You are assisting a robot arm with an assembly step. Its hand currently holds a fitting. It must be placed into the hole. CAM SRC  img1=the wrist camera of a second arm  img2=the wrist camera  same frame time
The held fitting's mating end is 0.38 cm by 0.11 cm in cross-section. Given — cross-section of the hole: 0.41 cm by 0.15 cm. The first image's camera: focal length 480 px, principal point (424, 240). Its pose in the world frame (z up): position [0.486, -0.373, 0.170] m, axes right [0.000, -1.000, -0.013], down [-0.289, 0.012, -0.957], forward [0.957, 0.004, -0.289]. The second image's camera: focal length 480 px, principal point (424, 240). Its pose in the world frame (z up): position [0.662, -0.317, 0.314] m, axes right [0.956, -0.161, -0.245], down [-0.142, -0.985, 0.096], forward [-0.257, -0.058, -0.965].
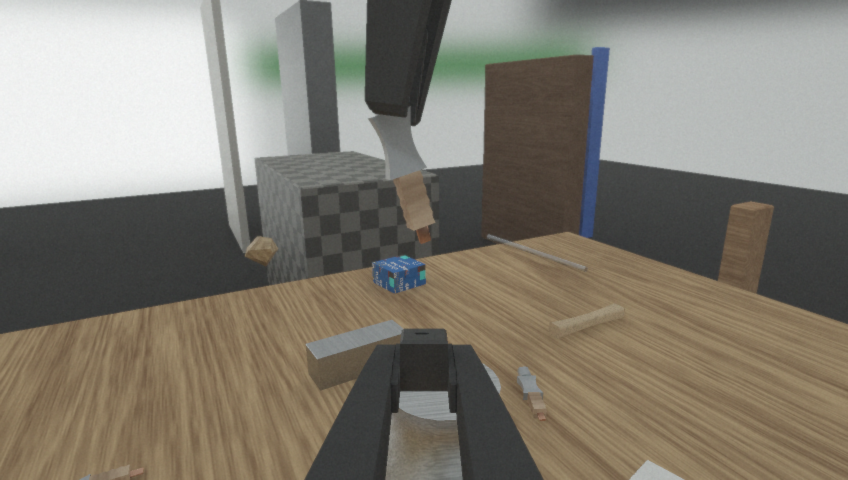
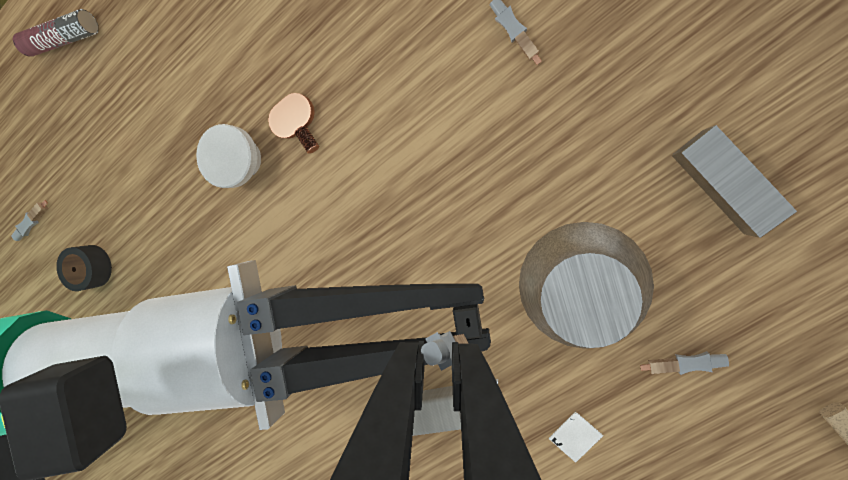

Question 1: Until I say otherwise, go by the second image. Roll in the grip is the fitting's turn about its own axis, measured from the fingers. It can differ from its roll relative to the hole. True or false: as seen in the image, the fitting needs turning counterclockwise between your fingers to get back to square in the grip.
False
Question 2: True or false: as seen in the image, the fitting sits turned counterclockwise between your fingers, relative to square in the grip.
True
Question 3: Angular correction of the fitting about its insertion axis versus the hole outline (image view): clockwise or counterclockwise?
clockwise
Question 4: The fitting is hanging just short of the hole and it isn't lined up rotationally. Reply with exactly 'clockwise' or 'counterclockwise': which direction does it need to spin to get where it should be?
clockwise
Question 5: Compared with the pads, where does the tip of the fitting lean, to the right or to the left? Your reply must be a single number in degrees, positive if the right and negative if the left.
15
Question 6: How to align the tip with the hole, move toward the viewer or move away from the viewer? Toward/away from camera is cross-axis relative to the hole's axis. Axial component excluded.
Toward
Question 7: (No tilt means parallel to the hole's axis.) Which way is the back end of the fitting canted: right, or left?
It's canted left.
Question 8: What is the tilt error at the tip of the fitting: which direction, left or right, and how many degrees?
Right, 11°
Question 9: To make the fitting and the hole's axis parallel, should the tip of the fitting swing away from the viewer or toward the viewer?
Toward
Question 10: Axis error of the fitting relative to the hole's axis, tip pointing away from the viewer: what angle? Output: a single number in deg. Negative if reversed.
13
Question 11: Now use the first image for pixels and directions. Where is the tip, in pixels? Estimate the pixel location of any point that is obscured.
(425, 241)
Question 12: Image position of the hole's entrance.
(421, 333)
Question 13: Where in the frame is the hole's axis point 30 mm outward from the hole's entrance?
(421, 237)
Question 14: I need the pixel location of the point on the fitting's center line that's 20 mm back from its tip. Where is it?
(407, 177)
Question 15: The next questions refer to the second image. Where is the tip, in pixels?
(463, 344)
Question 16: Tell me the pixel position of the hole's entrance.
(468, 322)
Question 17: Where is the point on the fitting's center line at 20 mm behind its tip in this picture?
(452, 347)
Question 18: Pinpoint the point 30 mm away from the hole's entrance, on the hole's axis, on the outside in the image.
(465, 342)
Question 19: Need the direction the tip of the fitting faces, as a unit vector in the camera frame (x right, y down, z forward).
[0.29, 0.15, 0.95]
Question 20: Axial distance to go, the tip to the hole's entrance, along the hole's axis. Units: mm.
28.9 mm
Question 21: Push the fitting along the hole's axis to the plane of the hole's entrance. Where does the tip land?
(466, 325)
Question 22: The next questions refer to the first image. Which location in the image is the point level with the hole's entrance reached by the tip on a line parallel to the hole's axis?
(425, 334)
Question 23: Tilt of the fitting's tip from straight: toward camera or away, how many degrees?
Away, 7°
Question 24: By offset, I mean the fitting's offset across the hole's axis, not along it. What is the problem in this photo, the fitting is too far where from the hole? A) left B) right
B
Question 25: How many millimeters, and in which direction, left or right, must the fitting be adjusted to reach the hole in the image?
1.2 mm, left
